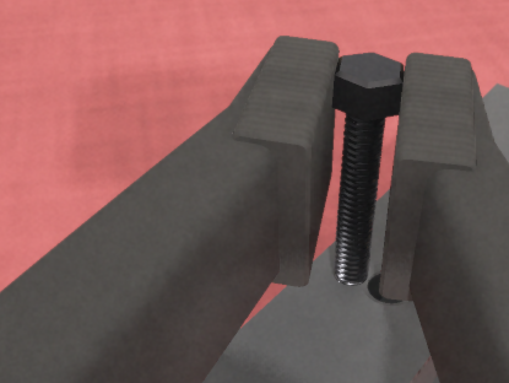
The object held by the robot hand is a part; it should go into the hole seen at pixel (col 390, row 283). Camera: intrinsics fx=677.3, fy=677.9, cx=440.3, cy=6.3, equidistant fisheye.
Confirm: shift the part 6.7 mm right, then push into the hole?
Not yet. Tilt the part's back end 4.9° to the near side, pivoting on its tip. Then make that move, and slide it straight in.
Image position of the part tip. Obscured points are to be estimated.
(350, 274)
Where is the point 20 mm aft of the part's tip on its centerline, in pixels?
(359, 180)
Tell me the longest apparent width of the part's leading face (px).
34
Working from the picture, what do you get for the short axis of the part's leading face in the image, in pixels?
23
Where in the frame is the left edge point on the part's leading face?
(333, 272)
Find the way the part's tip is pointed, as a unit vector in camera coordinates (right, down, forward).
[-0.14, 0.93, 0.35]
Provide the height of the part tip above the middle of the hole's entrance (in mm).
1.2
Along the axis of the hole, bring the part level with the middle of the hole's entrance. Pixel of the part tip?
(350, 279)
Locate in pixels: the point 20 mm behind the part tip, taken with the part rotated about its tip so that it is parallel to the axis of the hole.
(357, 187)
